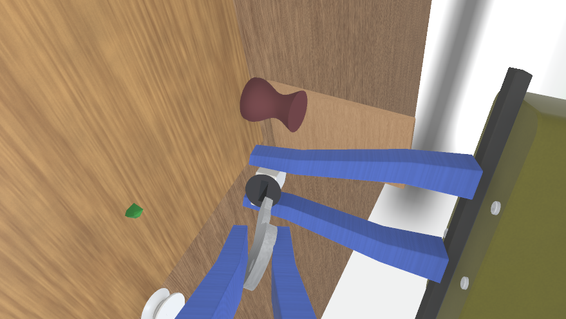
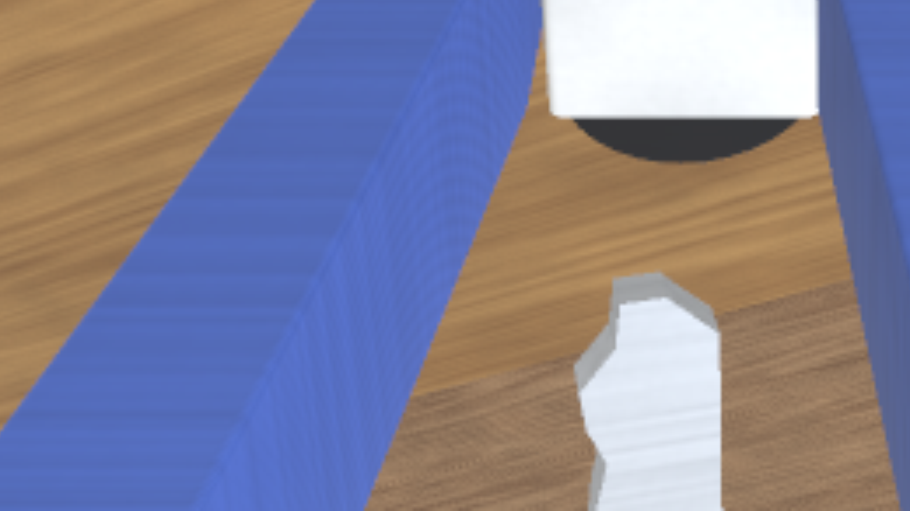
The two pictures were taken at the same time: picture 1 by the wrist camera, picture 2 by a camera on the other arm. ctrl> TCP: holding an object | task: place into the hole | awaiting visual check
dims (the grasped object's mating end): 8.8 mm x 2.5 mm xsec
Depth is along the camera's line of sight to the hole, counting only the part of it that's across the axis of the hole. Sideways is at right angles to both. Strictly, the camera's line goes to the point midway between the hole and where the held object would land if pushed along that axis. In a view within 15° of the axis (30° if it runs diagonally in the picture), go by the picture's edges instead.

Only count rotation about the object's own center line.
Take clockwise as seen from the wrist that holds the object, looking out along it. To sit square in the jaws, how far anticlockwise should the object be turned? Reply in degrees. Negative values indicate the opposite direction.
+23
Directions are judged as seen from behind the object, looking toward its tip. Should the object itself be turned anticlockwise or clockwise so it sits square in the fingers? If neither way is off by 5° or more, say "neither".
anticlockwise
